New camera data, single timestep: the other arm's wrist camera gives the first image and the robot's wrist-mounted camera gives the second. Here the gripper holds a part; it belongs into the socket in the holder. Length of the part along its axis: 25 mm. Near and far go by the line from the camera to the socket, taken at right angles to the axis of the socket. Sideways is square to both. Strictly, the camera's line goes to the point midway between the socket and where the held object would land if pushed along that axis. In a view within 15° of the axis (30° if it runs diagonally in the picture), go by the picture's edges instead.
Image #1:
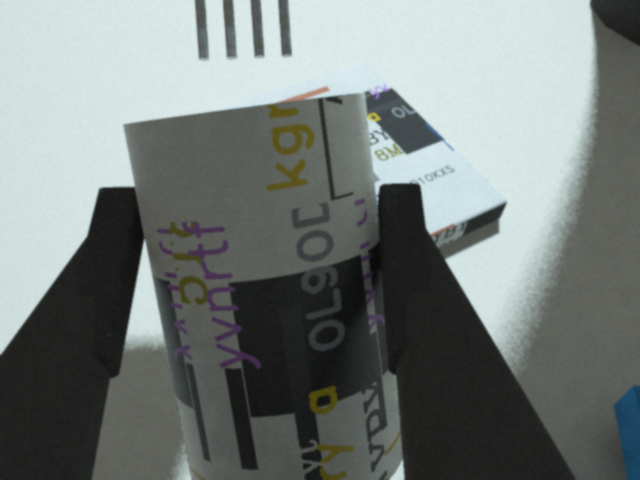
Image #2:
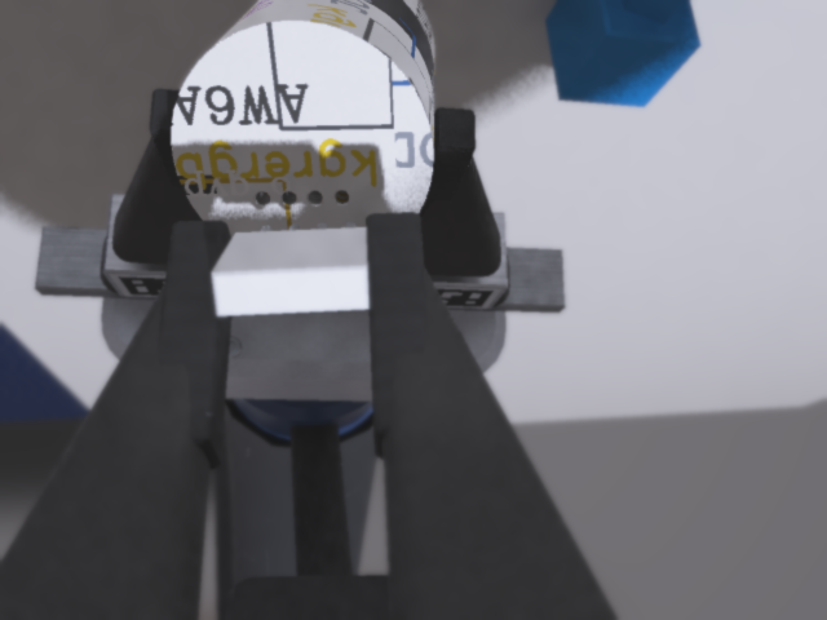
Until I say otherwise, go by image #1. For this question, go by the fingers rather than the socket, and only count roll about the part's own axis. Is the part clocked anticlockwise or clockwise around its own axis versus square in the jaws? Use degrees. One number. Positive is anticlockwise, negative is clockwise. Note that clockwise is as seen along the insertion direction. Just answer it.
0

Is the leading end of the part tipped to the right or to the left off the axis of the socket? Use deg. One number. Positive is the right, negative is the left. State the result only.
-5

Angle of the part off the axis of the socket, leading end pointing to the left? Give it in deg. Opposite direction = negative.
5

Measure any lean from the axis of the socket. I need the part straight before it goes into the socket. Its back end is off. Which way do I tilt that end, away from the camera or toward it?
Toward the camera.

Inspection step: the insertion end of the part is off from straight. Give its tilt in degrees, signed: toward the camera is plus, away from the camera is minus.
11°

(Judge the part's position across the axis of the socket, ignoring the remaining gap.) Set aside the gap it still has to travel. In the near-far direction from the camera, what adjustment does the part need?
Move it farther from the camera.

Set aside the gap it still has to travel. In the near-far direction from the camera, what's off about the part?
It's too near the camera.
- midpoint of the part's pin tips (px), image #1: [245, 57]
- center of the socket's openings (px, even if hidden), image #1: [241, 108]
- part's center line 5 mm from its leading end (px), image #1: [243, 18]
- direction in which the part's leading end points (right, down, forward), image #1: [0.07, 1.00, 0.01]
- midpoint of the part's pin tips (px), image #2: [308, 228]
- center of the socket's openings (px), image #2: [302, 198]
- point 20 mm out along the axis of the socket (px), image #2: [276, 270]
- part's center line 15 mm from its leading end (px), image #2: [298, 263]
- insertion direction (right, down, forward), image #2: [0.03, -0.52, 0.86]
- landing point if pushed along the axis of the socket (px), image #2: [314, 208]
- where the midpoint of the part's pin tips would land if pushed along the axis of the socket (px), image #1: [253, 106]
